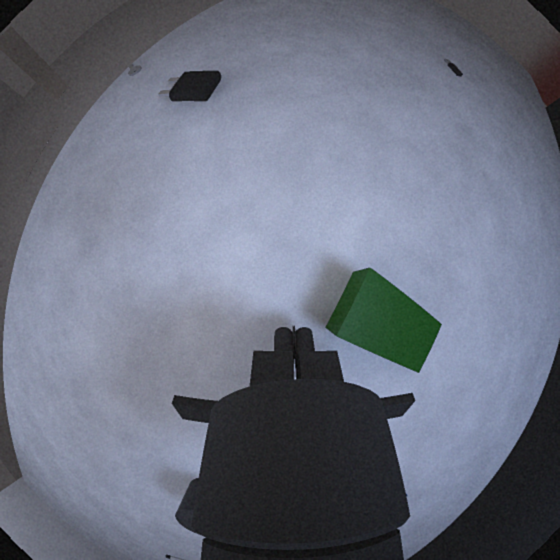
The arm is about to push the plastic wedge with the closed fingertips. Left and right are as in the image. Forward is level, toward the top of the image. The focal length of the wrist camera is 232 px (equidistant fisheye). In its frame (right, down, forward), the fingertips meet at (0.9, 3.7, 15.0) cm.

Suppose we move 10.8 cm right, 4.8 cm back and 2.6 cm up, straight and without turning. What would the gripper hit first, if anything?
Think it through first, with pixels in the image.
Path of the gripper's tip: (293, 336) to (442, 397)
Height above the table: 1.5 cm to 4.1 cm
Nothing is in the way.
Answer: Nothing
